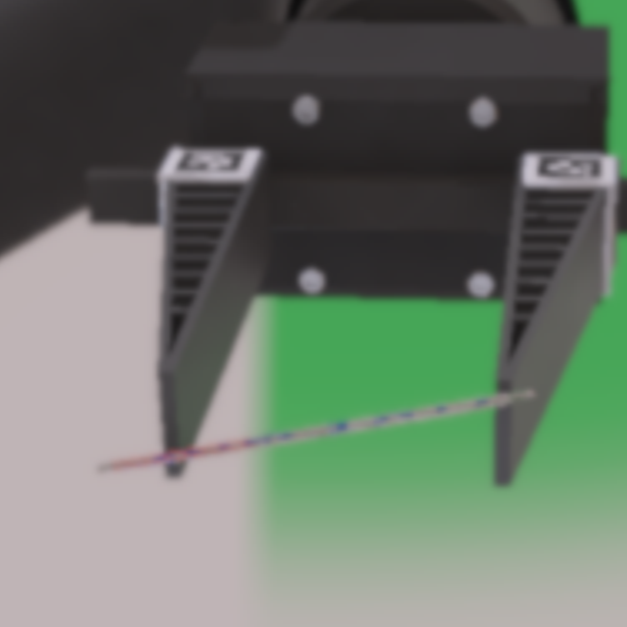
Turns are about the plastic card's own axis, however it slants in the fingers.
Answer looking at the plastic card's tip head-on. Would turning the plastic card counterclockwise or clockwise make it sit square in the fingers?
clockwise
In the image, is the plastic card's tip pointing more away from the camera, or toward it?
toward
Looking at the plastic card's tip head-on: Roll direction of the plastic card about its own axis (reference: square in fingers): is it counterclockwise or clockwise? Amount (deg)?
counterclockwise, 11 degrees
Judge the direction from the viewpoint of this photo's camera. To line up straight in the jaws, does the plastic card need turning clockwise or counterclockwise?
clockwise
